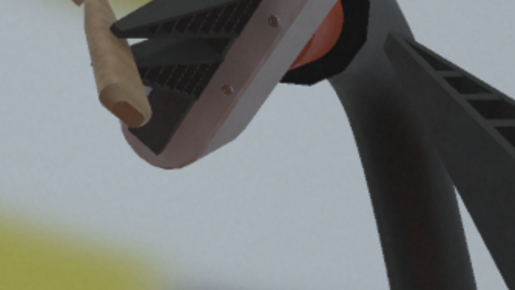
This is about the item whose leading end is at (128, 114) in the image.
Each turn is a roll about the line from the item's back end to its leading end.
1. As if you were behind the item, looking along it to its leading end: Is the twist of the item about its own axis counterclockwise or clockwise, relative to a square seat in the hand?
Counterclockwise
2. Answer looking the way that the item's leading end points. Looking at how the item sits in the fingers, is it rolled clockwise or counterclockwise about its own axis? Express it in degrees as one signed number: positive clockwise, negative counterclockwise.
-20
